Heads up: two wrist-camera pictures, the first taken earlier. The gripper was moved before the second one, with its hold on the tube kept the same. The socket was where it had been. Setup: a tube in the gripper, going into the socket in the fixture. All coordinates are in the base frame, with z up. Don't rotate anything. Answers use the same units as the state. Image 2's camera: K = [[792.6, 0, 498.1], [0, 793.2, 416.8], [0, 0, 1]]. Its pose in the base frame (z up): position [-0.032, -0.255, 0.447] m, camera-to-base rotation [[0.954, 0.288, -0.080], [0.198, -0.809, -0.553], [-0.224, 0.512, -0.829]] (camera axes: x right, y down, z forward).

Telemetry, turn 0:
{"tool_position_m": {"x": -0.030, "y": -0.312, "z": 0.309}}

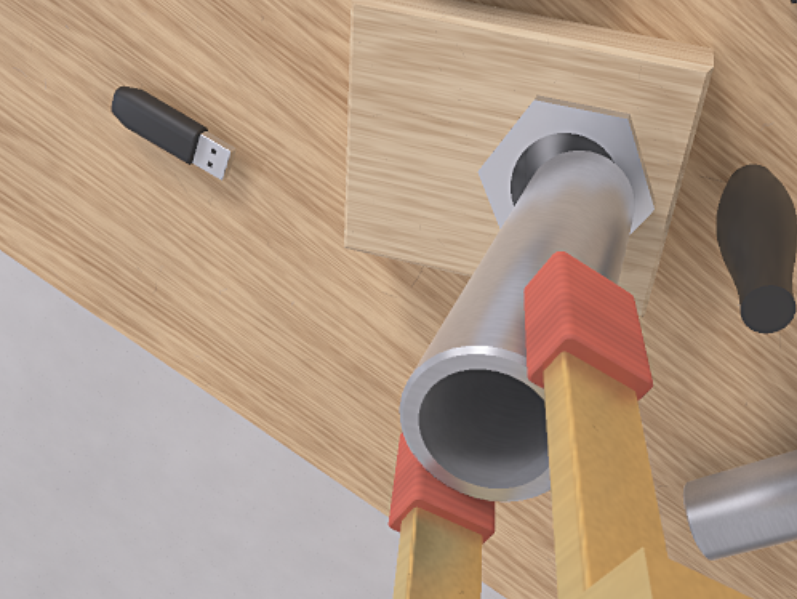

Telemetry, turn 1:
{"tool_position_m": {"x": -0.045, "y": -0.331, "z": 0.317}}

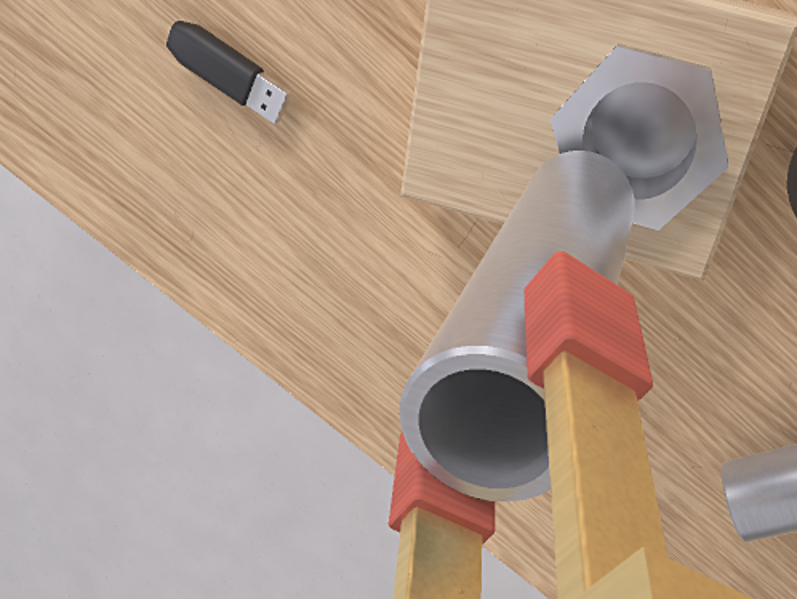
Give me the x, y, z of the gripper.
{"x": -0.045, "y": -0.331, "z": 0.317}
